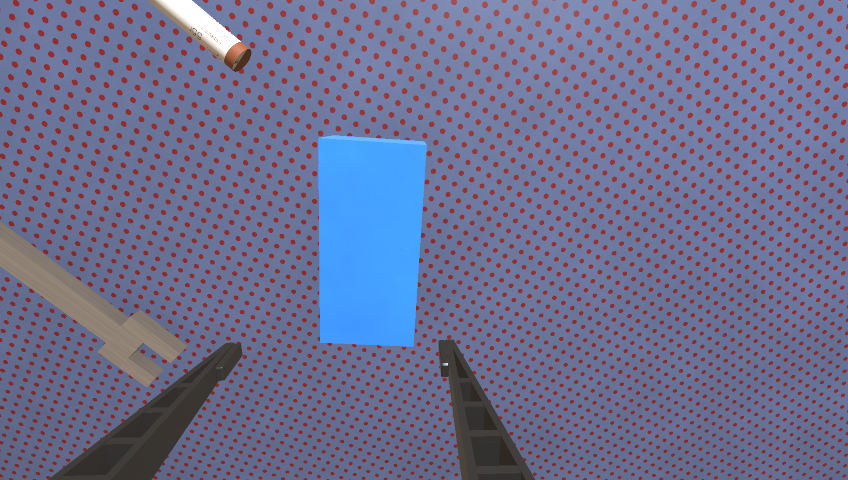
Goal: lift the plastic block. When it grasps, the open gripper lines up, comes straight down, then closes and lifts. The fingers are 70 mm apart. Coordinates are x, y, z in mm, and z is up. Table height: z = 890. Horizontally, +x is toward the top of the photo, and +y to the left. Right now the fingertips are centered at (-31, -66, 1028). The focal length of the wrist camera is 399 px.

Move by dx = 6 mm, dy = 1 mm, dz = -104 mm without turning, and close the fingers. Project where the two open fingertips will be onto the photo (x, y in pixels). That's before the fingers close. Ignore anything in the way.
(309, 246) and (425, 245)

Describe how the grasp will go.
It's held firmly, and lifts cleanly.
